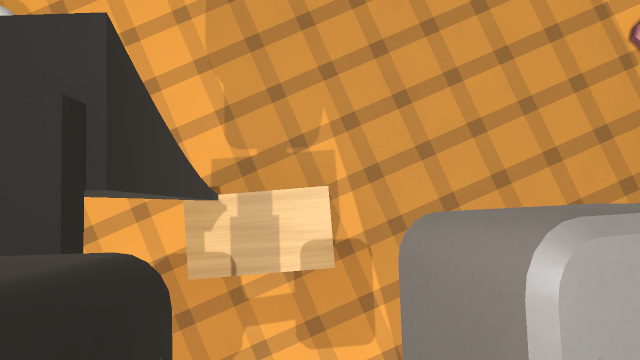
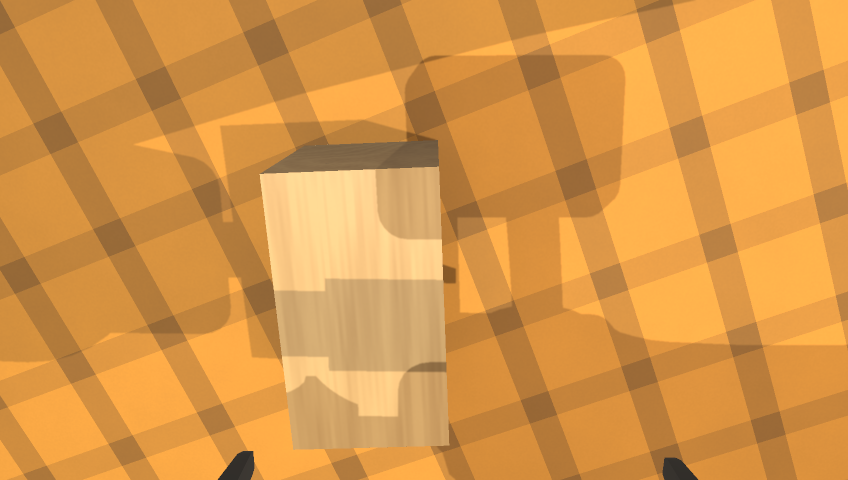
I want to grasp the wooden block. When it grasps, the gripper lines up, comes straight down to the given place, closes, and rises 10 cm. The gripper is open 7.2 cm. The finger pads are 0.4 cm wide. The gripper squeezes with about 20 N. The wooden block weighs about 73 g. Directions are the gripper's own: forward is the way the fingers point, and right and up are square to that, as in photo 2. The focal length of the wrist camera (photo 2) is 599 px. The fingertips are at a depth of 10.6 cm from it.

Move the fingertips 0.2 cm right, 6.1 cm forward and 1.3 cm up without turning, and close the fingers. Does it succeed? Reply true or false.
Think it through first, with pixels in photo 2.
Open fingertips: [321, 273] and [591, 276]
Their height above the table: 2.2 cm
Way in: a finger hits the wooden block at [302, 316].
Answer: false

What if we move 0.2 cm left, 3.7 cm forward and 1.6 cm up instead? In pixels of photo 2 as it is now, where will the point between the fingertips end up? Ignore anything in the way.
[443, 298]

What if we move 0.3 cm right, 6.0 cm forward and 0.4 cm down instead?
[458, 333]

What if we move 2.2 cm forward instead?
[453, 397]
